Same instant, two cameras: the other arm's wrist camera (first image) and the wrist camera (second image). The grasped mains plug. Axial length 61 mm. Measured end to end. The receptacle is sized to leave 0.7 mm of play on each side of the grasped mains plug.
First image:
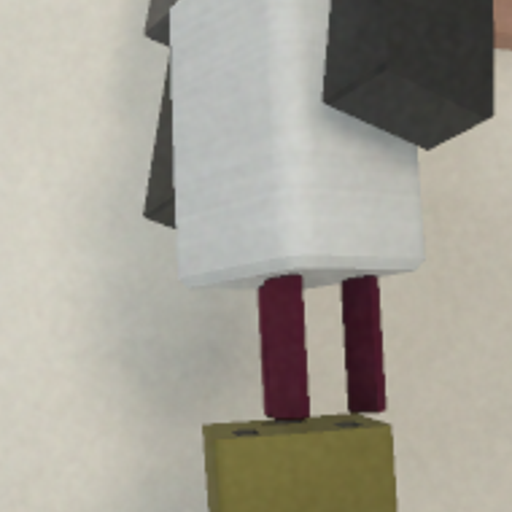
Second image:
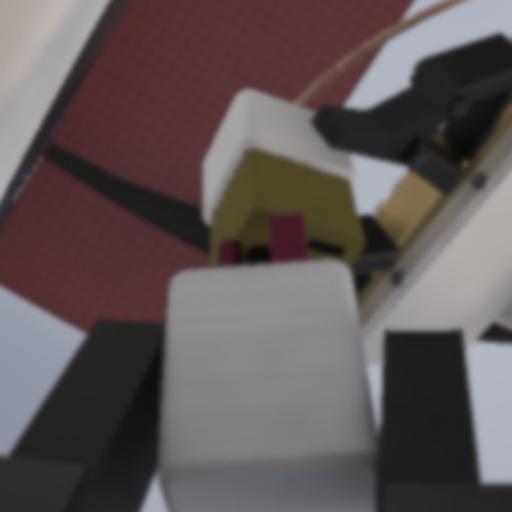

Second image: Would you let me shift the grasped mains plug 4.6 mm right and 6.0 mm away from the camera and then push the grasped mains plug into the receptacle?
No. Tilt the grasped mains plug's back end 2.1 degrees away from the camera, pivoting on its tip. Twist it 28.2 degrees clockwise, as seen from its back end. Then make that move, and push it straight in.
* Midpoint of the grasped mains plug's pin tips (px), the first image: (306,416)
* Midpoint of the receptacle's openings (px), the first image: (291,425)
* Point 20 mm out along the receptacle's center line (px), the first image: (280,269)
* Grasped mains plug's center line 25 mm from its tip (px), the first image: (296,232)
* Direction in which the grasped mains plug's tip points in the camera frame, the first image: [0.06, 0.99, -0.16]
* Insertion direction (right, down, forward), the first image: [0.07, 0.99, -0.11]
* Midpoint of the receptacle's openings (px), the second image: (287,264)
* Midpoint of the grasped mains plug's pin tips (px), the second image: (261,244)
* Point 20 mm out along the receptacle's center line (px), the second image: (297,339)
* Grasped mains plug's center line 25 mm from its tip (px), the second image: (265,338)
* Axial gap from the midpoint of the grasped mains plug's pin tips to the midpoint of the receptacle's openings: 0.4 mm
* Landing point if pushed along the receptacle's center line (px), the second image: (261,243)
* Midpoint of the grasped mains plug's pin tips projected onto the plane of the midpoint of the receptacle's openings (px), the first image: (306,419)
